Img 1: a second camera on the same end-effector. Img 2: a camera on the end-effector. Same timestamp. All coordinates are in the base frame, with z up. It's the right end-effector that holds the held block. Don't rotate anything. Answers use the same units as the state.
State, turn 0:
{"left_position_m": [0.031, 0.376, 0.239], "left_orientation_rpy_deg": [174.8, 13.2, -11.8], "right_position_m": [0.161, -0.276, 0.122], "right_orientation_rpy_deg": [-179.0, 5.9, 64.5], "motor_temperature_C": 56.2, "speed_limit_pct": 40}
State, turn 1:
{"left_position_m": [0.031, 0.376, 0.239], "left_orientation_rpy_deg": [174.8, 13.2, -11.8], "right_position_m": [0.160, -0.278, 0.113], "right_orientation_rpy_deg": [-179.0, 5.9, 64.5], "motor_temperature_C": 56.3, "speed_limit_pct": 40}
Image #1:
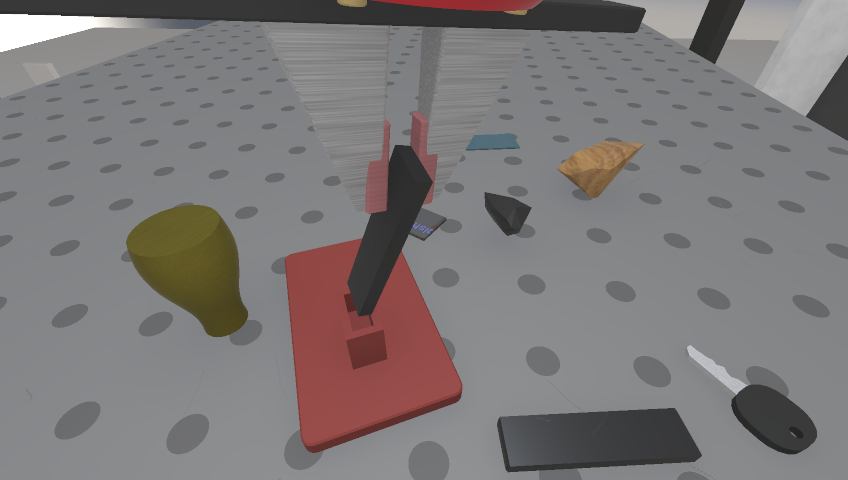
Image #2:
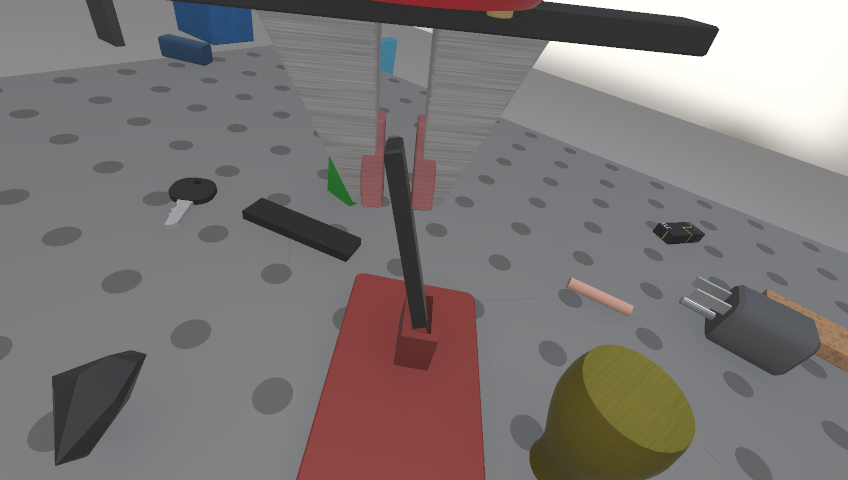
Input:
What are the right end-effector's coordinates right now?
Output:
[0.160, -0.278, 0.113]

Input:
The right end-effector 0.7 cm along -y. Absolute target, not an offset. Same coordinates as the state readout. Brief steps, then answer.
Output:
Now at [0.160, -0.278, 0.113]
Move by [0.000, -0.007, 0.000]
x: 0.160 + 0.000 = 0.160
y: -0.278 - 0.007 = -0.285
z: 0.113 + 0.000 = 0.113
Answer: [0.160, -0.285, 0.113]

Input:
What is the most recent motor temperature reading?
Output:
56.3 C

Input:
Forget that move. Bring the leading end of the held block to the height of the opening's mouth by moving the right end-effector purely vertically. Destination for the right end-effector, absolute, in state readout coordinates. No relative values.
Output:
[0.160, -0.278, 0.111]
